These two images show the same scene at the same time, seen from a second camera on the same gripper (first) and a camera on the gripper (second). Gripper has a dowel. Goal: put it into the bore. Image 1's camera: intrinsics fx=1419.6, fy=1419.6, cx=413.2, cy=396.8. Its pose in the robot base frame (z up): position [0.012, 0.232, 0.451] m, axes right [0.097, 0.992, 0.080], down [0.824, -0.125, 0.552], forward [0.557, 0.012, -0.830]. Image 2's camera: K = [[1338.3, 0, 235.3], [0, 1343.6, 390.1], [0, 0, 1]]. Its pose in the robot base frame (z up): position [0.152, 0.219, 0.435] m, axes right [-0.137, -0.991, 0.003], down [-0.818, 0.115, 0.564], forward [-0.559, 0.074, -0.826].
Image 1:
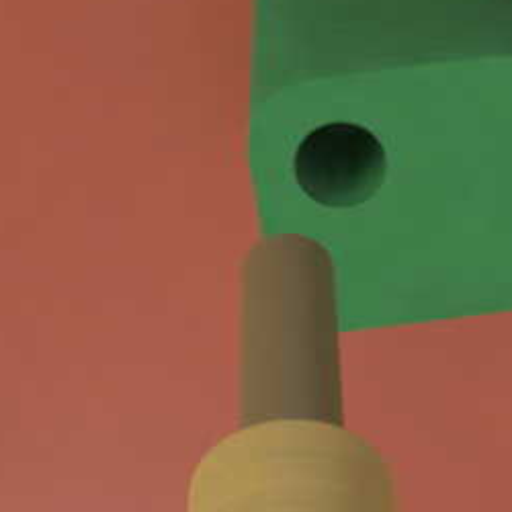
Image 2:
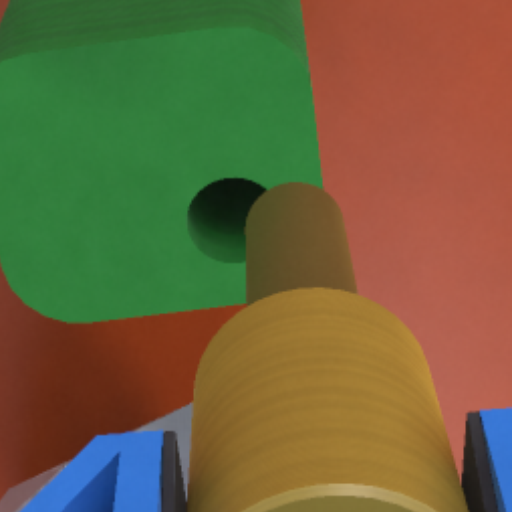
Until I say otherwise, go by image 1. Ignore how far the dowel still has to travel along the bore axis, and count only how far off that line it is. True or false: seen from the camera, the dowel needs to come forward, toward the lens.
True
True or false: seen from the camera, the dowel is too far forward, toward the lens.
False
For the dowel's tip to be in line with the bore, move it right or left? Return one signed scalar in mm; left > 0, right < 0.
-6.6
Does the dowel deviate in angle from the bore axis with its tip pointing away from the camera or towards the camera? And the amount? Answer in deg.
Towards, 6 degrees
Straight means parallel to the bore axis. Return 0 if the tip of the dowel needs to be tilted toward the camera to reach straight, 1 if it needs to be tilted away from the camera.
1
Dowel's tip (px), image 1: (288, 271)
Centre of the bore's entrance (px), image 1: (340, 165)
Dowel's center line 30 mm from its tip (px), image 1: (292, 451)
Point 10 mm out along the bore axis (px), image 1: (343, 202)
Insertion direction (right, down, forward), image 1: [-0.08, -0.55, 0.83]
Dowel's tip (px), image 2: (294, 229)
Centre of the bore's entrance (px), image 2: (234, 221)
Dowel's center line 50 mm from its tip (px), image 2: (321, 488)
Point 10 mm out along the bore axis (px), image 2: (234, 263)
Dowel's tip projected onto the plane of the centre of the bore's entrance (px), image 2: (289, 170)
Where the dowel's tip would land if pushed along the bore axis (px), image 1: (287, 214)
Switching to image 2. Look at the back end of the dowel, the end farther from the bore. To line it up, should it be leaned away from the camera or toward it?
Away
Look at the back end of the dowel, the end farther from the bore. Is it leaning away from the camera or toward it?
Toward it
